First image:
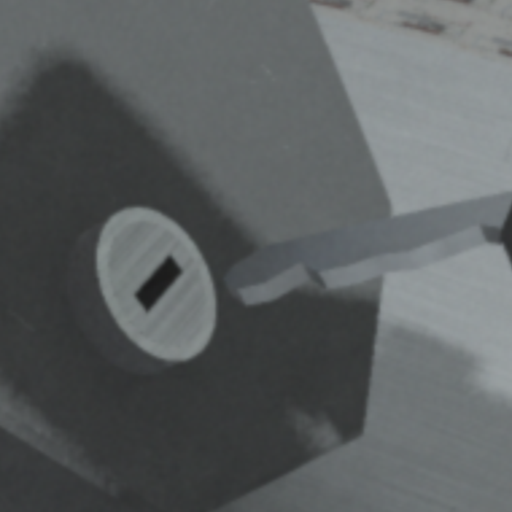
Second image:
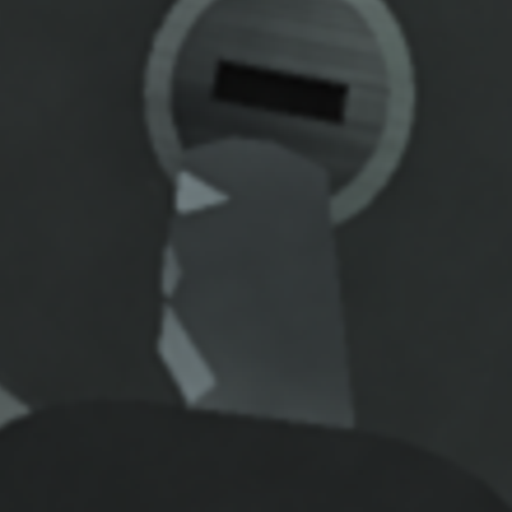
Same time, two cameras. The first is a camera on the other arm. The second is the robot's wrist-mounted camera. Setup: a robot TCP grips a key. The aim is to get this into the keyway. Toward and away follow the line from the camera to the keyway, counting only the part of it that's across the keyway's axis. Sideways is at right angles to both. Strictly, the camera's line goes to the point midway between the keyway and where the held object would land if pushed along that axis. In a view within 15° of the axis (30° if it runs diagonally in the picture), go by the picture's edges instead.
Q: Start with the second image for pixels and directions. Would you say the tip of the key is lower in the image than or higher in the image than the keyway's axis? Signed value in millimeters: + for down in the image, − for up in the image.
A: 2.3
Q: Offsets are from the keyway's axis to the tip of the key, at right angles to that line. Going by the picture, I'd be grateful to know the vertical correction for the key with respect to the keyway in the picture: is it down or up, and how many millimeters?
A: Up, 2.3 mm
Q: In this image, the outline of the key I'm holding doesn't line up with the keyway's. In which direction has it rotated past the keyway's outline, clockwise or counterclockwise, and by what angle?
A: Counterclockwise, 3.7°.
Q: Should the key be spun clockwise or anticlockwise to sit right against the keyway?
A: clockwise
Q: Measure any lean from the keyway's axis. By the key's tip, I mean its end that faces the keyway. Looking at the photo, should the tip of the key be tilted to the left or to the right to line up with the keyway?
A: To the left.
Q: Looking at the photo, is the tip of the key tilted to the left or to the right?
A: To the right.
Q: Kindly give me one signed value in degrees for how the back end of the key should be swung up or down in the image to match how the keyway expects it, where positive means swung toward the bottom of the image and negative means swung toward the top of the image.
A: -9.4°
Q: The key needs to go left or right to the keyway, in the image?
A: Right
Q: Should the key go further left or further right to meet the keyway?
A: right
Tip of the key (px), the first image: (232, 280)
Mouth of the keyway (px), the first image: (158, 283)
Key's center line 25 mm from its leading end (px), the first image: (457, 232)
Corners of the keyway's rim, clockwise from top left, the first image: (170, 253), (183, 271), (147, 313), (132, 294)
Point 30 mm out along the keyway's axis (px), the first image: (387, 177)
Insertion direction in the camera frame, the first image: [-0.71, 0.19, 0.68]
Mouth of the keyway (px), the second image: (280, 91)
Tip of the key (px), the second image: (252, 158)
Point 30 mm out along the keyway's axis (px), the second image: (310, 185)
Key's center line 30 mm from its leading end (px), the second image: (244, 445)
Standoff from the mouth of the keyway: 9.5 mm
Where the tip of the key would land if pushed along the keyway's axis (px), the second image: (248, 131)
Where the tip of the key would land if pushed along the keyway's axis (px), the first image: (166, 310)
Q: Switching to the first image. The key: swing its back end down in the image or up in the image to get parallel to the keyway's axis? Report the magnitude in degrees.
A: Up, 9.3 degrees
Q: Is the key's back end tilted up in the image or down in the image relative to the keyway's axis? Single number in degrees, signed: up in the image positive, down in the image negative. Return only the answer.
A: -9.3
